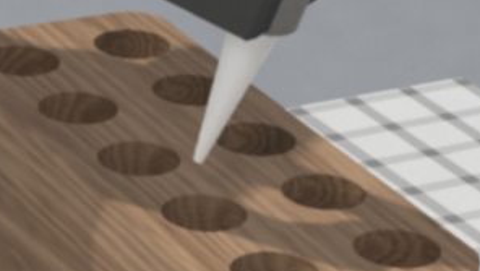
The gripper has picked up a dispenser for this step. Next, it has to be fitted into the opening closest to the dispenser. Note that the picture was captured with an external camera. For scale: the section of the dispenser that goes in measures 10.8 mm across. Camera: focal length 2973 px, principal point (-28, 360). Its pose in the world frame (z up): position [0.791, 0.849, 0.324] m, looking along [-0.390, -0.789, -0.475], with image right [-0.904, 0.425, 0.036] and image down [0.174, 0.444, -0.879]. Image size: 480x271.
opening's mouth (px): (204, 212)
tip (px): (198, 160)
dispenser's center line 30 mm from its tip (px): (248, 42)
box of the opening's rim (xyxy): [161, 194, 247, 232]
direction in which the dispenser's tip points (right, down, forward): [-0.29, 0.75, 0.59]
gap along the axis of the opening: 13.8 mm
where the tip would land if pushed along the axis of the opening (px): (193, 220)
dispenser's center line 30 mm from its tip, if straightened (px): (209, 25)
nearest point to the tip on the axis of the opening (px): (208, 153)
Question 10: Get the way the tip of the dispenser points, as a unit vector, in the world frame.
[0.16, -0.26, -0.95]
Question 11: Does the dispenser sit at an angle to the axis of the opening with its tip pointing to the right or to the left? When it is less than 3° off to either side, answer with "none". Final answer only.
left
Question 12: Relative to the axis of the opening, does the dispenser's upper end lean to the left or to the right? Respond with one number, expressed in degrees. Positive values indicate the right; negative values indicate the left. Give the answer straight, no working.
+16
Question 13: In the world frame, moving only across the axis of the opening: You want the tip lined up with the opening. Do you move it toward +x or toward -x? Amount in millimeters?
-x, 3.8 mm
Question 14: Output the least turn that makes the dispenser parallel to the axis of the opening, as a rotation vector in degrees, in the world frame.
[15, 9, 0]
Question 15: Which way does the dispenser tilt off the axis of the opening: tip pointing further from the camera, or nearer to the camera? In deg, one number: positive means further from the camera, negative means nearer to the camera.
+8
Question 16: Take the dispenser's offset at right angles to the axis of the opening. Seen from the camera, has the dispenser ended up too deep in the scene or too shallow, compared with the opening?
Too shallow
